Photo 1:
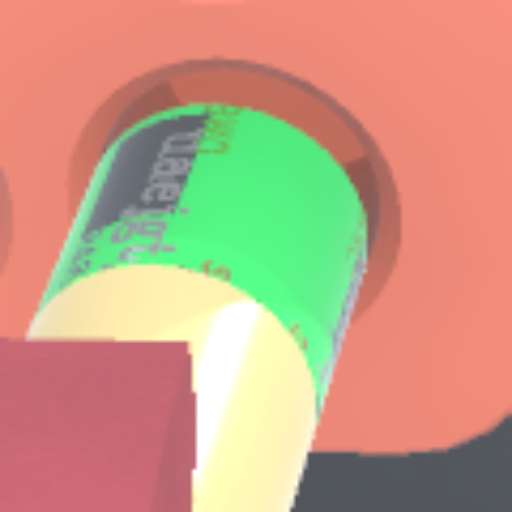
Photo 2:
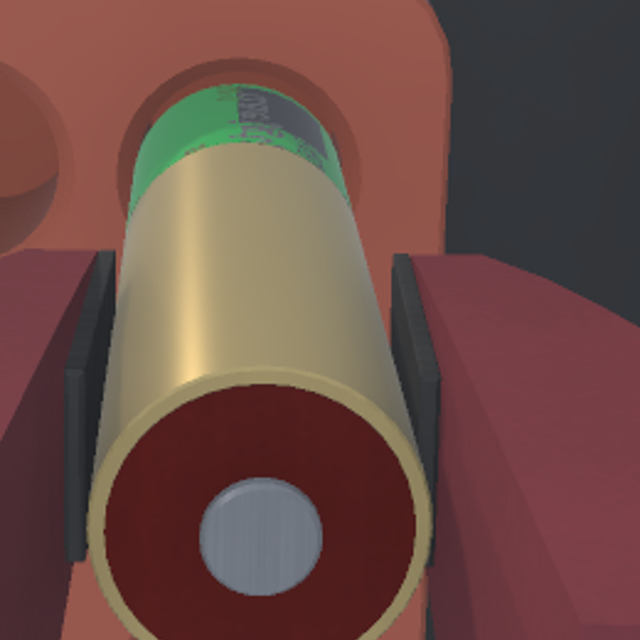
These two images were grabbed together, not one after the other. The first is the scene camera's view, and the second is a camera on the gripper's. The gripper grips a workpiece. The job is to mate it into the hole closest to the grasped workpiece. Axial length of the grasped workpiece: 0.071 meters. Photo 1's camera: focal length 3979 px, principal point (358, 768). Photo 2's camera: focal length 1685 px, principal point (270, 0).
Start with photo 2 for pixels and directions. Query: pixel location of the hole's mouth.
(239, 177)
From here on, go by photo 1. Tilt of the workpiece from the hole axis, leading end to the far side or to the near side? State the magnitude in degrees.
2° to the near side
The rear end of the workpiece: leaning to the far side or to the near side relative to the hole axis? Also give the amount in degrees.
2° to the far side
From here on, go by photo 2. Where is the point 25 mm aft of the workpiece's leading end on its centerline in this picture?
(243, 270)
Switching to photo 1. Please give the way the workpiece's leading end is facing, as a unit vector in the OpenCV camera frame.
[0.17, -0.64, 0.75]
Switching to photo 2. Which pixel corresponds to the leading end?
(237, 183)
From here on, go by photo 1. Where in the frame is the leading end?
(228, 226)
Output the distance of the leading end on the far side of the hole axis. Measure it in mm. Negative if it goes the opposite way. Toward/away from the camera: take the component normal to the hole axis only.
-0.2
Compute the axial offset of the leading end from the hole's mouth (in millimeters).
2.4
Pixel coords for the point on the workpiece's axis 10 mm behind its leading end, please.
(201, 301)
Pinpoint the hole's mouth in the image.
(233, 211)
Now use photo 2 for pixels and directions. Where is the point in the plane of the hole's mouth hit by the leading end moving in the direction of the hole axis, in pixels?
(237, 176)
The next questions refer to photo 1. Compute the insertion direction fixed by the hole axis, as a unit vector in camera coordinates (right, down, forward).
[0.16, -0.61, 0.77]
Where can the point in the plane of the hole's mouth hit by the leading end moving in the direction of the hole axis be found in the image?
(234, 209)
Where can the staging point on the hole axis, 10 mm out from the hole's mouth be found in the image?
(207, 281)
